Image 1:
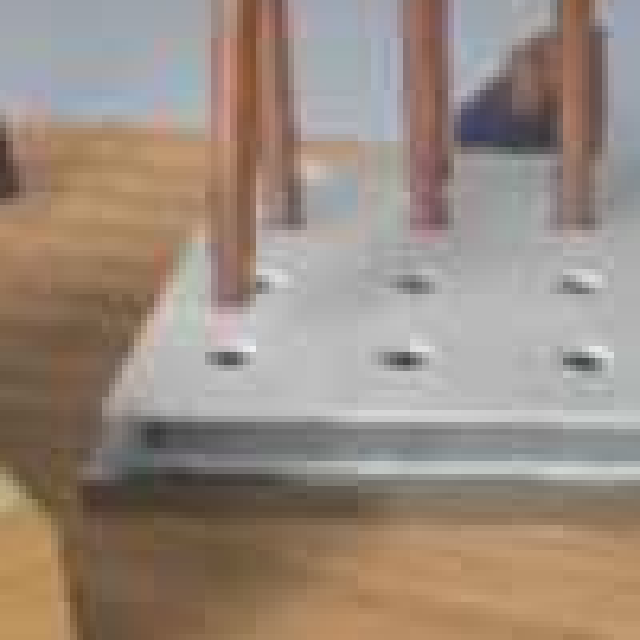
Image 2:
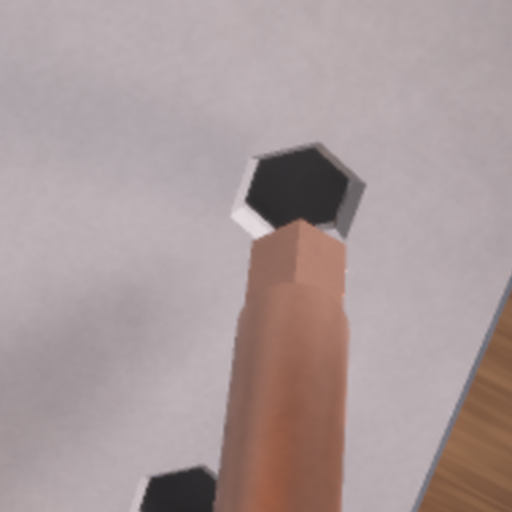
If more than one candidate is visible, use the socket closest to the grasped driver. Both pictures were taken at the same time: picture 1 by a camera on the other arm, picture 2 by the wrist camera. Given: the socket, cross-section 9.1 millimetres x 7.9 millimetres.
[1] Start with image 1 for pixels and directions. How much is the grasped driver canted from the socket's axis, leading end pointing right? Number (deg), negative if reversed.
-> -6
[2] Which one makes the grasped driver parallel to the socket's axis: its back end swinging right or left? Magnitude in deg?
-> left, 6°
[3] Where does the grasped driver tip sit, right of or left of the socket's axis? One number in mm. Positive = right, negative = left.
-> 1
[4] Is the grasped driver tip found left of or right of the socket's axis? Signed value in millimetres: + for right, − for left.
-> 1
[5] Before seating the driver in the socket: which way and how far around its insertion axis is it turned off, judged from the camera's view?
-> counterclockwise 15°
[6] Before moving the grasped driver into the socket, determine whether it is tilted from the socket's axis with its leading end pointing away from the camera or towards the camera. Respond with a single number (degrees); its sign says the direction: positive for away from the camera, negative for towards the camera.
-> 2
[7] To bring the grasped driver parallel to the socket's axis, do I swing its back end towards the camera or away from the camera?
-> away
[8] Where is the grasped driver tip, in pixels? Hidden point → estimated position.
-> (230, 303)
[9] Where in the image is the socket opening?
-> (231, 353)
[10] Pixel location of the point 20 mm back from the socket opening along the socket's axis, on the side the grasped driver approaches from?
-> (222, 252)
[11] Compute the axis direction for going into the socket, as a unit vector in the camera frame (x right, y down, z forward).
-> [0.07, 0.87, 0.49]
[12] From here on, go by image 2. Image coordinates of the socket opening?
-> (297, 200)
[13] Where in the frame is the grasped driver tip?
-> (298, 262)
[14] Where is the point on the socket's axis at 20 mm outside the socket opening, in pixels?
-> (314, 339)
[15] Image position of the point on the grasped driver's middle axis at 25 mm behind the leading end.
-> (283, 446)
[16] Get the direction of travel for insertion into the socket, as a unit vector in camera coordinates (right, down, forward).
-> [0.03, -0.55, 0.83]
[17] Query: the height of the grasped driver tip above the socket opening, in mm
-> 10 mm
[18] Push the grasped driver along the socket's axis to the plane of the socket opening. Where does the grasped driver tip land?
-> (291, 195)
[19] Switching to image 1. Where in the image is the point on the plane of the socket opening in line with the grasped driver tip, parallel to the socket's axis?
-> (234, 353)
